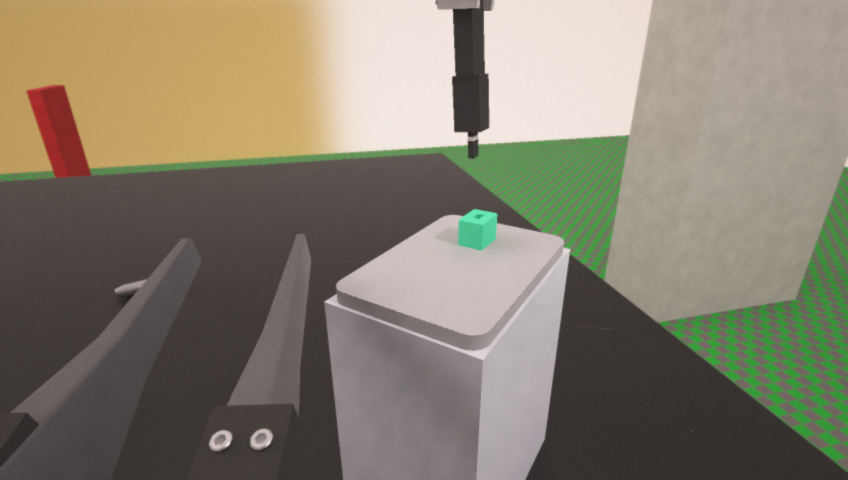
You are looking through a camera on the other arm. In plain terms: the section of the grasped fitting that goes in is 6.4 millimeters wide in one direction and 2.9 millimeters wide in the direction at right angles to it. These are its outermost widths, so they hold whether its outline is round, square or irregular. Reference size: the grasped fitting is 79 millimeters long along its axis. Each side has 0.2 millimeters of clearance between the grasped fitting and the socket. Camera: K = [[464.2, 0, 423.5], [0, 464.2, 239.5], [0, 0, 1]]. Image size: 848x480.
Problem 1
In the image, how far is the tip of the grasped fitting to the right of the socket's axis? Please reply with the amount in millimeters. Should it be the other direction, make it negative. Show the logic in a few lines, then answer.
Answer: Leading end at (472, 157), socket at (478, 216)
Gap along the axis ≈ 26.0 mm
Pushed straight in, it lands at (470, 214)
Its miss has a component of 7.6 px to the left
Scale that way ≈ 2.25 px/mm
Offset = 7.6 / 2.25 = 3.4 mm
Final answer: -3.4
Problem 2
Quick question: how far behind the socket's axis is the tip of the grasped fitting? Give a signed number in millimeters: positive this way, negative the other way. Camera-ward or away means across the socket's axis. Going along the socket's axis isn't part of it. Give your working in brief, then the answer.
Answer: Leading end at (472, 157), socket at (478, 216)
Gap along the axis ≈ 26.0 mm
Pushed straight in, it lands at (470, 214)
Its miss has a component of 1.6 px away from the viewer
Scale that way ≈ 0.79 px/mm
Offset = 1.6 / 0.79 = 2.0 mm
Final answer: 2.0
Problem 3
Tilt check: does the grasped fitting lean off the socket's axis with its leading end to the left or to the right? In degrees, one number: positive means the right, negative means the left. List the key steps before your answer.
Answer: Leading end at (472, 157)
50 mm back along its center line: (469, 29)
If it were straight, that would be at (477, 28)
The difference has a component of 8.8 px to the left
At about 2.6 px/mm, that's 8.8 / 2.6 = 3.4 mm
Its top leans asin(3.4 / 50) = 4° that way, so its leading end points to the right
Final answer: 4
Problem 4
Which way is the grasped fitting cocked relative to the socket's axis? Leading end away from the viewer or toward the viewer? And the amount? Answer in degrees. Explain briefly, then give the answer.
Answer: If it were straight, the grasped fitting would be seen about 76° from end-on
It's seen about 78° from end-on
Its top leans 78 - 76 = 2° away from the viewer, so its leading end points toward the viewer
Final answer: toward, 2°
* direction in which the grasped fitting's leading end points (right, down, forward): [0.07, 0.93, 0.36]
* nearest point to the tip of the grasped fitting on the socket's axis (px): (480, 158)
